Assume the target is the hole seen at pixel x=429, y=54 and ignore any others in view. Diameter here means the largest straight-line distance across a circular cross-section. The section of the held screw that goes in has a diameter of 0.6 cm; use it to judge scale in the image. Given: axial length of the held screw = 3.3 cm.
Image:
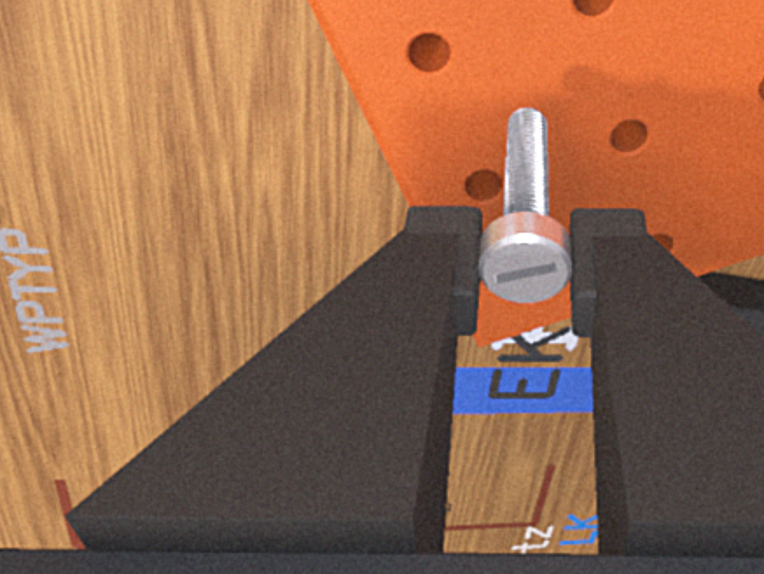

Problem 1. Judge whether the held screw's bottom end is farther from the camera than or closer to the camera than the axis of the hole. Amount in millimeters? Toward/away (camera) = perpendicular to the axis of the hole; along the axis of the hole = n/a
5.2 mm farther
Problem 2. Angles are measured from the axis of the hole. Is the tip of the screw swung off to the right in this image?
Yes.
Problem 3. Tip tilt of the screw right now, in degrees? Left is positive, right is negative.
-10°
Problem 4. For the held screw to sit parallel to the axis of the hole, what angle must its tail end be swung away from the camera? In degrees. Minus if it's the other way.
-1
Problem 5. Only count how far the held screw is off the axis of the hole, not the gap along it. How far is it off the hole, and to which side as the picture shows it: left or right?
12.5 mm to the right
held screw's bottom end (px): [527, 123]
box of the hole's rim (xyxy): [408, 34, 450, 73]
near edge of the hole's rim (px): [424, 35]
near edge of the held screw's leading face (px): [524, 107]
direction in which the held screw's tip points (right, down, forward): [0.00, -0.66, 0.75]
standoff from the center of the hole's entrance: 19.0 mm
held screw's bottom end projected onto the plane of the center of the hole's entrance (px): [509, 65]
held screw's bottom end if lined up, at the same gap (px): [438, 112]
